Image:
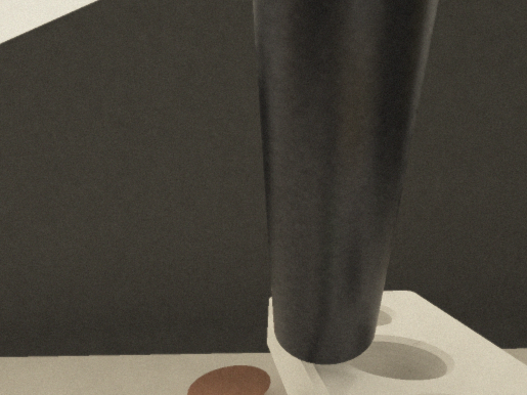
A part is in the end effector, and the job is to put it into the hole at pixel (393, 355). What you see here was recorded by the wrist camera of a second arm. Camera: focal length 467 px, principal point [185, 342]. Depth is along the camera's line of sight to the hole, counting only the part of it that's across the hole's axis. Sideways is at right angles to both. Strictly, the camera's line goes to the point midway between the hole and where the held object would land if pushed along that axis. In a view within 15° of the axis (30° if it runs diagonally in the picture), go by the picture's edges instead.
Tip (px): [323, 325]
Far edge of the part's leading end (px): [330, 291]
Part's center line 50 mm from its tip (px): [337, 89]
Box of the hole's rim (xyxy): [342, 336, 448, 377]
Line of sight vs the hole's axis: 67°
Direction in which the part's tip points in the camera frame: [0.19, 0.63, 0.76]
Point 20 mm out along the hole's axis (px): [407, 266]
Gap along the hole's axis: 6.7 mm
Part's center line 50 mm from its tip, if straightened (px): [349, 62]

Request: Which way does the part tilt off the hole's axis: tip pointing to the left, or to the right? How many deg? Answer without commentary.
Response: Left, 1°

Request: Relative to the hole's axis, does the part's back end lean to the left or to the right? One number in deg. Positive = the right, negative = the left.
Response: 1

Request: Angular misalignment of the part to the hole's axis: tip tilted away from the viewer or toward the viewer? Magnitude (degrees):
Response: Away, 29°

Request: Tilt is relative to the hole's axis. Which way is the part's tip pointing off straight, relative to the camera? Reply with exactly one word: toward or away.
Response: away
